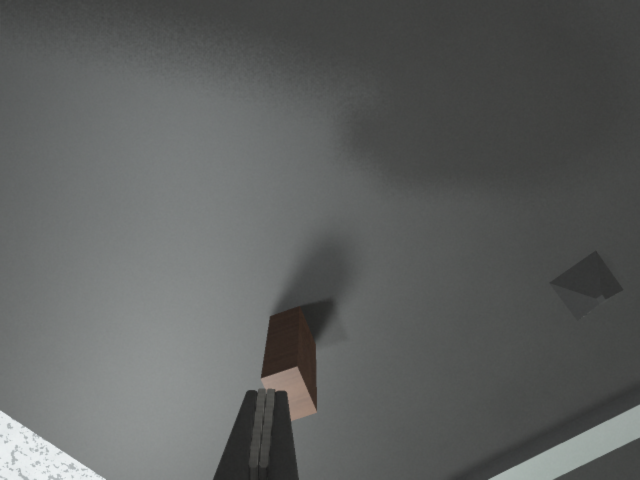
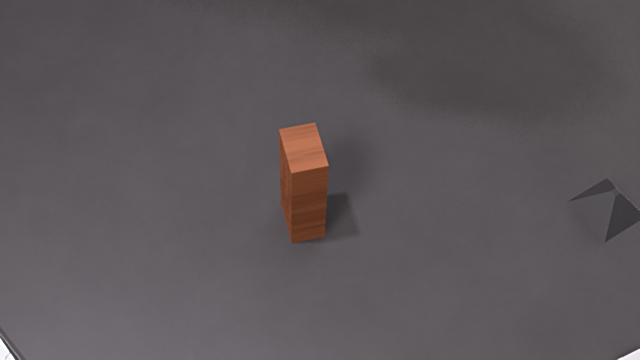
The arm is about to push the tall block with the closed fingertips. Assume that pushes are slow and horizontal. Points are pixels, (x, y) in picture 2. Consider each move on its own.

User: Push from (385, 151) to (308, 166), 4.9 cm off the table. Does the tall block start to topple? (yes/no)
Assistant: yes

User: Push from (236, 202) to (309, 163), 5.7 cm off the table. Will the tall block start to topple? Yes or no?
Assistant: Yes
